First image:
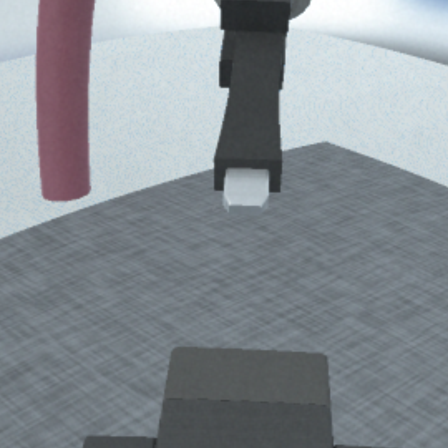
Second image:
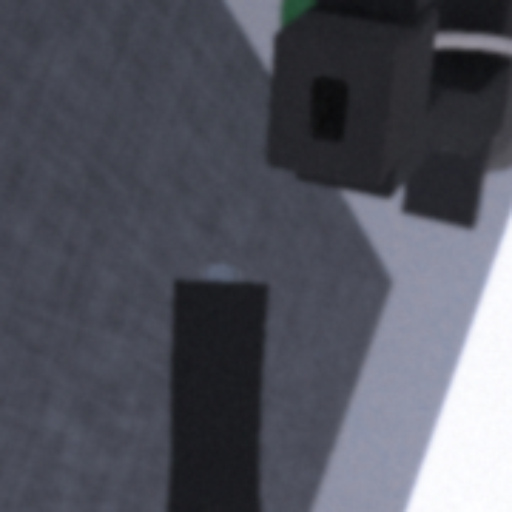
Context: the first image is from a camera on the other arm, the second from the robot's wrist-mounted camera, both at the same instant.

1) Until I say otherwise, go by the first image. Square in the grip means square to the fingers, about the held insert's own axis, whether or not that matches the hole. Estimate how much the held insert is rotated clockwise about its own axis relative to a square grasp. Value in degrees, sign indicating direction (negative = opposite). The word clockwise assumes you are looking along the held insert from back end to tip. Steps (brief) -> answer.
Across its tip, its midline runs from (228,209) to (261,210)
Square in the fingers, that would run from (228,209) to (261,211)
So it's rolled about 1° clockwise
Answer: +1
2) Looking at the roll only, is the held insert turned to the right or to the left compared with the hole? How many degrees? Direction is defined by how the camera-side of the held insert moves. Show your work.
Across its tip, its midline runs from (228,209) to (261,210)
Matched to the hole, that would run from (228,209) to (261,211)
So it's rolled about 1° to the left
Answer: Left, 1 degree
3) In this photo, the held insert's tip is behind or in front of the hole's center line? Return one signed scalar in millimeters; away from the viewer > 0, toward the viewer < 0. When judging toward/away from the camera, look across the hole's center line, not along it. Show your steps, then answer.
The first image: tip at (244,210), hole at (247,395)
The second image: tip at (220,289), hole at (327,109)
Let g be the gap along the axis, d the offset away from the first image's camera, and s the offset to the right in the first image
s ≈ -2.5 mm
In the first image it looks 35.7 mm out along the axis: 0.65 g - 0.76 d - 0.01 s = 35.7
In the second image it looks 21.8 mm out along the axis: 0.45 g + 0.53 d - 0.72 s = 21.8
Solving: g = 49.7 mm, d = -4.4 mm
Answer: -4.4
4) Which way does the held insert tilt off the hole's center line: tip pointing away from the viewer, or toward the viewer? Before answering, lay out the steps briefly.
Tip at (244,210)
50 mm back along its center line: (257,59)
If it were straight, that would be at (253,122)
The difference has a component of 67.3 px toward the viewer
At about 3.81 px/mm, that's 67.3 / 3.81 = 17.7 mm
Its back end leans asin(17.7 / 50) = 21° that way, so its tip points away from the viewer
Answer: Away
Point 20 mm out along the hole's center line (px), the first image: (251,315)
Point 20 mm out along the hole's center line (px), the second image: (277,161)
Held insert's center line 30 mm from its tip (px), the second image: (214,458)
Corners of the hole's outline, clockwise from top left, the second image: (312,74), (349,81), (342,144), (307,137)
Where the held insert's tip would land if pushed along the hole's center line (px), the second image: (357,131)
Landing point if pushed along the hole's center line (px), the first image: (230,371)
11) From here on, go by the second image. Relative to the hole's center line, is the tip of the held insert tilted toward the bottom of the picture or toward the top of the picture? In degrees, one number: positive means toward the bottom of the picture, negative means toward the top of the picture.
-1
